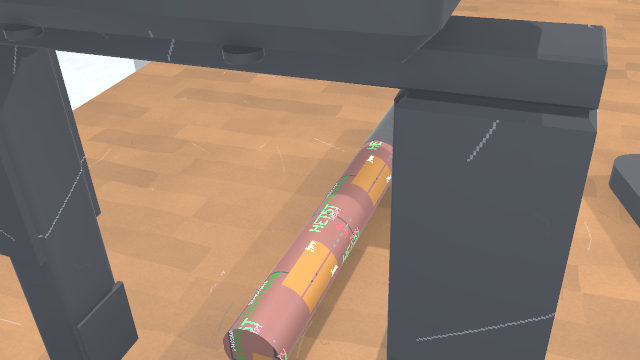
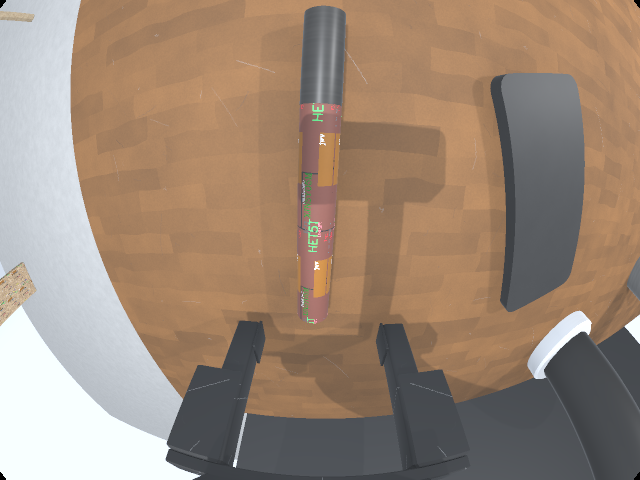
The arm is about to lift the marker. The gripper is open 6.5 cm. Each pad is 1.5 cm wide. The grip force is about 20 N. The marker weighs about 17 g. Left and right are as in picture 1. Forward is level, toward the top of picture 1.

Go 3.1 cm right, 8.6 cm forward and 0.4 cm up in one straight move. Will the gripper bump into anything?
No.
